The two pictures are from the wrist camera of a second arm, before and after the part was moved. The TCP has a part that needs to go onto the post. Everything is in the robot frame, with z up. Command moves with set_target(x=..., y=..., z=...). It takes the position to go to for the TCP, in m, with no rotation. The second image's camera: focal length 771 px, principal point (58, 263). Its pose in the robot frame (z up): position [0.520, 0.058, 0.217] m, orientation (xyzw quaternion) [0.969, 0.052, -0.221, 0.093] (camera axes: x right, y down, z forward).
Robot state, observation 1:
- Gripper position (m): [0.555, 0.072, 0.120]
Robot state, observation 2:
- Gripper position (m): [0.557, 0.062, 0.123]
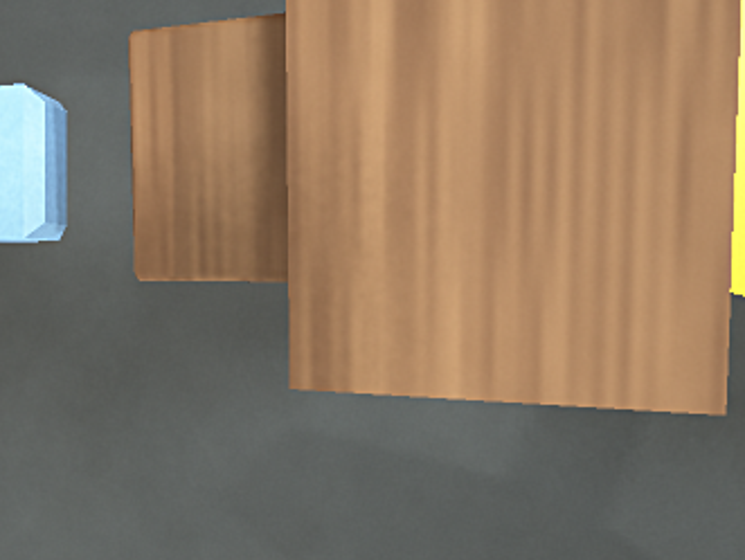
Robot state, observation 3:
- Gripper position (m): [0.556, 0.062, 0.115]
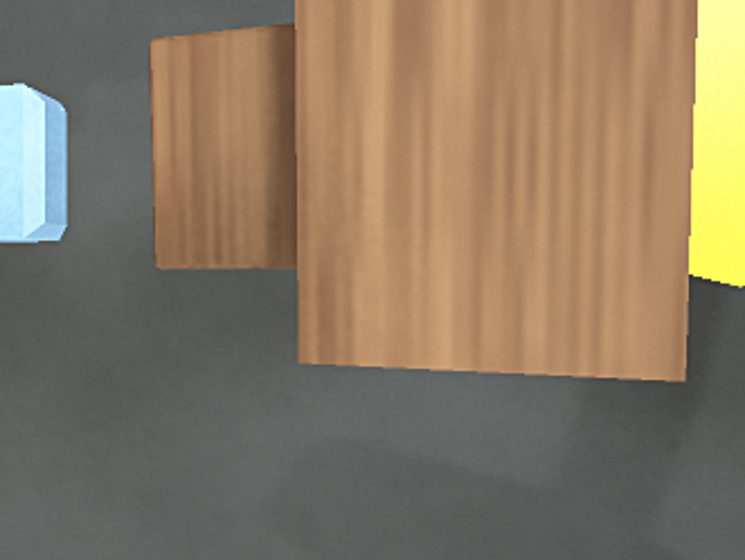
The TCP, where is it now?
[0.556, 0.062, 0.115]
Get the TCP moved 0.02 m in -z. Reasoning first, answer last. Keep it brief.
Now at [0.556, 0.062, 0.115]
Move by [0.000, 0.000, -0.020]
x: 0.556 + 0.000 = 0.556
y: 0.062 + 0.000 = 0.062
z: 0.115 - 0.020 = 0.095
=> set_target(x=0.556, y=0.062, z=0.095)
